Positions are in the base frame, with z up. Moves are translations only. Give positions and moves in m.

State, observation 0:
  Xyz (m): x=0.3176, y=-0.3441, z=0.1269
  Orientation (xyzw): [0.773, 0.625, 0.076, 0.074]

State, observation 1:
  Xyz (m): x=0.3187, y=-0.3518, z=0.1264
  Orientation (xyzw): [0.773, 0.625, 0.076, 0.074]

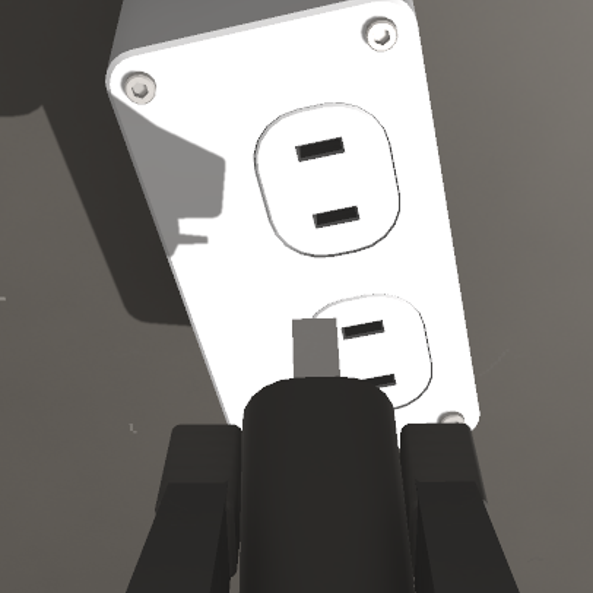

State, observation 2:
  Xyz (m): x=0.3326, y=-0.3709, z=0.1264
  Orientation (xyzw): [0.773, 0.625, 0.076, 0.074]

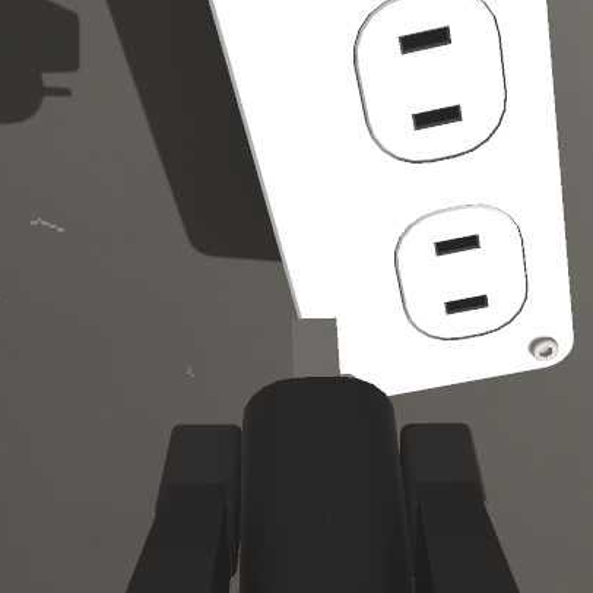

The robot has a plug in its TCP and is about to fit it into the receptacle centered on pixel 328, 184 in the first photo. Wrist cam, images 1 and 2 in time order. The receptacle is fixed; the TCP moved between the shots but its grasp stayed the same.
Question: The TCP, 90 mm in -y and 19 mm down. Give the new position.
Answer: x=0.3326, y=-0.4609, z=0.1074
